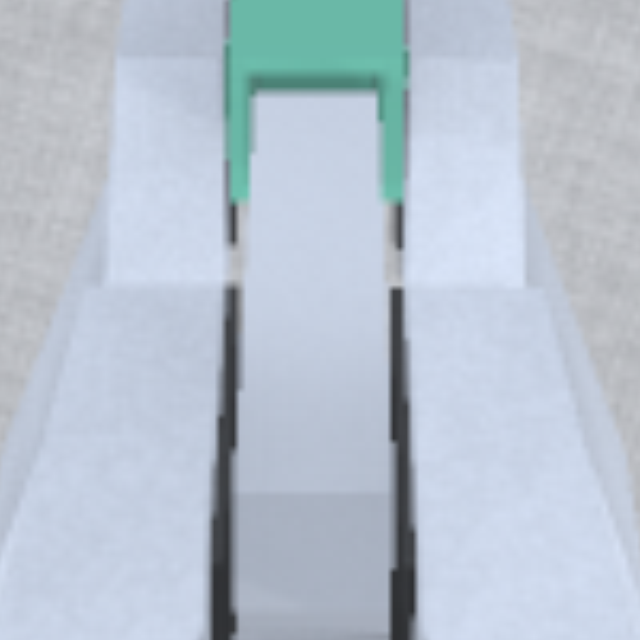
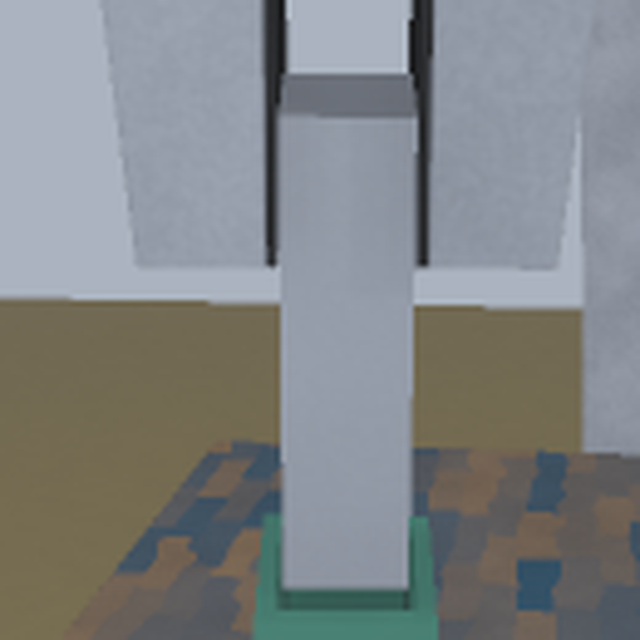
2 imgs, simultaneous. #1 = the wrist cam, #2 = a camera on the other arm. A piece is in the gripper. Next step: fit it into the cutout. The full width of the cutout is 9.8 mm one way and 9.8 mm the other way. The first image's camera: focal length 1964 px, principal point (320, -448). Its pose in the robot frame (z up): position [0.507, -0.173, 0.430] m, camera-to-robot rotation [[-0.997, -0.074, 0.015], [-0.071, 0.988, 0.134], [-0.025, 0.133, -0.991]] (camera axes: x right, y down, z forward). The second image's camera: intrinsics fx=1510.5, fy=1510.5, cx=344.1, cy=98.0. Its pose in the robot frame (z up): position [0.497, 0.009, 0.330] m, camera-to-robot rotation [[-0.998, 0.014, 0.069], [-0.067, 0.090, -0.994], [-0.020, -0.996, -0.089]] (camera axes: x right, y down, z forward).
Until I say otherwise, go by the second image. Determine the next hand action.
It's lined up and straight, so guide it straight in.
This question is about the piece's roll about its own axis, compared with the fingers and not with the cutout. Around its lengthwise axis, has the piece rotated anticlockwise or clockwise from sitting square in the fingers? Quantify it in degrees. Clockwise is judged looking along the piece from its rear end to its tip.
0°
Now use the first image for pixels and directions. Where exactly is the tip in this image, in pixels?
(315, 143)
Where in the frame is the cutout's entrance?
(316, 130)
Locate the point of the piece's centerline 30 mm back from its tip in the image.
(313, 446)
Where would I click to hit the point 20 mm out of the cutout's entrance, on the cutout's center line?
(314, 314)
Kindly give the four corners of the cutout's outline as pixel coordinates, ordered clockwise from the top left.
(253, 78), (379, 79), (376, 181), (254, 180)
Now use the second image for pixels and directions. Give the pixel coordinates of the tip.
(346, 549)
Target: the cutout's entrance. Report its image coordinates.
(345, 566)
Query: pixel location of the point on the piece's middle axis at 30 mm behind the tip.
(347, 200)
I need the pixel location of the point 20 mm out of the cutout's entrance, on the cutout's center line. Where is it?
(346, 342)
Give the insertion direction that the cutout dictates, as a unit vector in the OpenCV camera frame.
[0.00, 0.95, 0.32]
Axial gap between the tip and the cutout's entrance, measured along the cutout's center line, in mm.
1.6 mm
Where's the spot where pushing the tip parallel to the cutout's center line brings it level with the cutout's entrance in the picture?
(345, 566)
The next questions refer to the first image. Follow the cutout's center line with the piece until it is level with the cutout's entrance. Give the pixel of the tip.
(316, 130)
